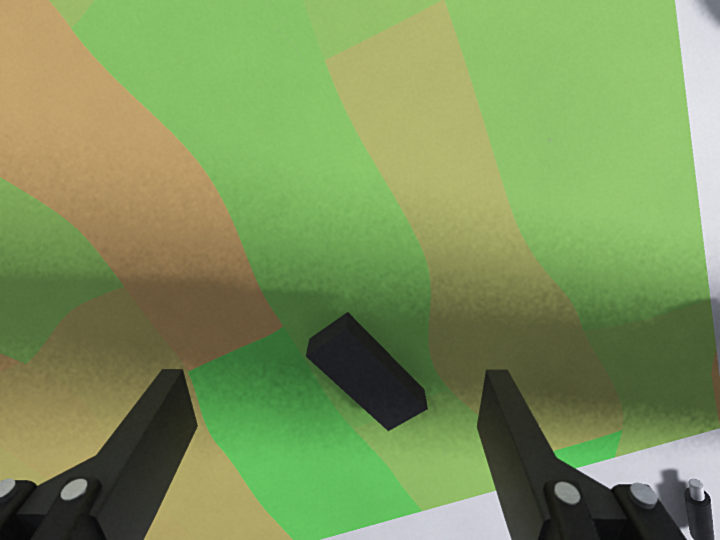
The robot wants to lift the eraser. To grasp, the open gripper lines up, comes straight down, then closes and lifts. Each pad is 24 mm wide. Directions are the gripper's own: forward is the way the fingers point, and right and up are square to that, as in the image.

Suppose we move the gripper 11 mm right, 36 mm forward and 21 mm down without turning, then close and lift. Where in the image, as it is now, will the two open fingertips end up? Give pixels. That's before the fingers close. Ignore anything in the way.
(261, 372) and (480, 373)

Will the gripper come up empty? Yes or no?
No
